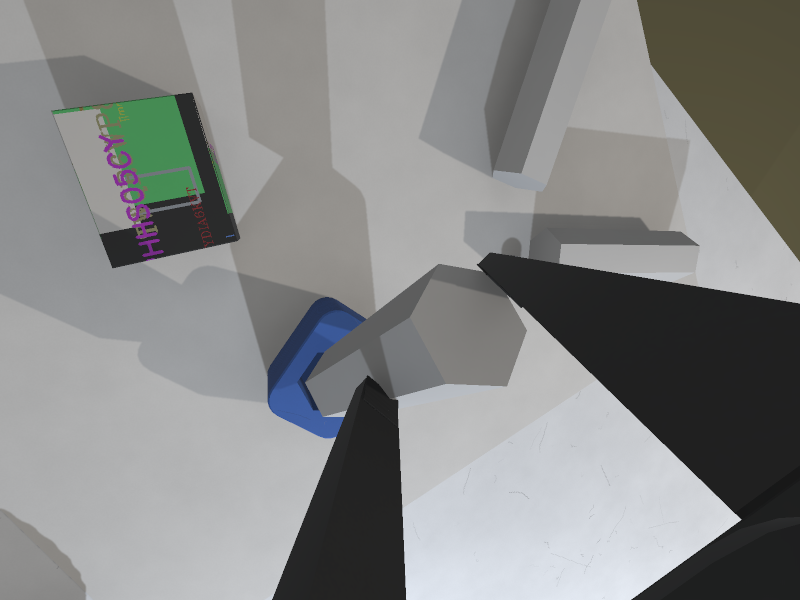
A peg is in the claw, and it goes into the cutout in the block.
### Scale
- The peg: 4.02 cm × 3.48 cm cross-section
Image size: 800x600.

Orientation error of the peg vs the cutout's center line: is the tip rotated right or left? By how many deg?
left, 18°

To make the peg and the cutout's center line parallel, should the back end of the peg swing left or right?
left

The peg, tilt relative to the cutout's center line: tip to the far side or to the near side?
far side

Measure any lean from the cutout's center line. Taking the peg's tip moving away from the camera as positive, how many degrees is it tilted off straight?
25°

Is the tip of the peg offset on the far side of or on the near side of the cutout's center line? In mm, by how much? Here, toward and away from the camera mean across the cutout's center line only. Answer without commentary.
near side, 3.0 mm

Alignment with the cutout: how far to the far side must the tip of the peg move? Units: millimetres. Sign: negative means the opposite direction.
3.0

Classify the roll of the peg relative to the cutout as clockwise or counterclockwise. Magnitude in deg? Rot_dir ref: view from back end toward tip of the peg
clockwise, 4°

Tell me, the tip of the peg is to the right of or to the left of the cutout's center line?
right

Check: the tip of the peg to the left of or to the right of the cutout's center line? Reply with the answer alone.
right

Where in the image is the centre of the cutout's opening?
[333, 381]

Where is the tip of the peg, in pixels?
[341, 384]

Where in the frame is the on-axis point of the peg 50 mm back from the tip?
[375, 368]

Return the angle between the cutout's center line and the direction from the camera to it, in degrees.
24°

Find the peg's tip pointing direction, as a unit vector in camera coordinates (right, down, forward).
[-0.42, 0.31, 0.85]

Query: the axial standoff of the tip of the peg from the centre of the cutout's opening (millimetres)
14.6 mm

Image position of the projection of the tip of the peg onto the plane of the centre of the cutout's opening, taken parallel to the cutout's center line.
[337, 374]
